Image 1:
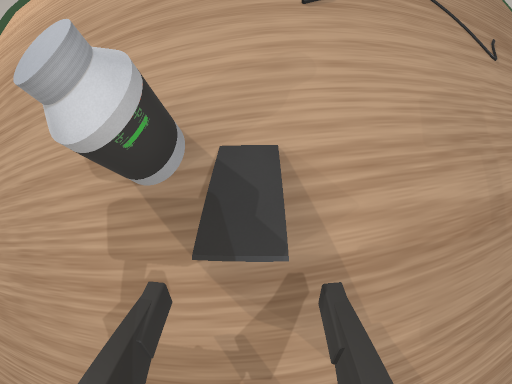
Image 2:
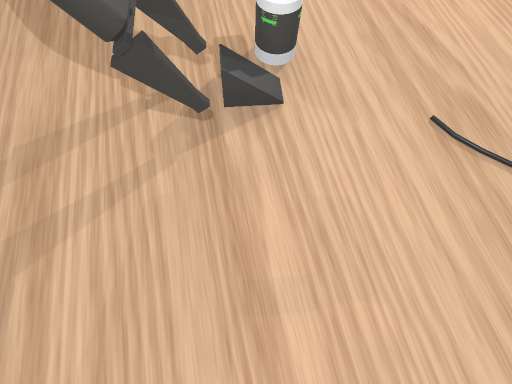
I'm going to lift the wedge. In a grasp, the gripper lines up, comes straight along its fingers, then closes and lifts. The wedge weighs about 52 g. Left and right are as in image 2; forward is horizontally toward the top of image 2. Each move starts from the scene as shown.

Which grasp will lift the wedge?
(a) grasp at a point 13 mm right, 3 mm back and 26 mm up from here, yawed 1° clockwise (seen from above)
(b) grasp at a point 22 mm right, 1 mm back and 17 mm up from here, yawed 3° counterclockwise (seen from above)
(b)
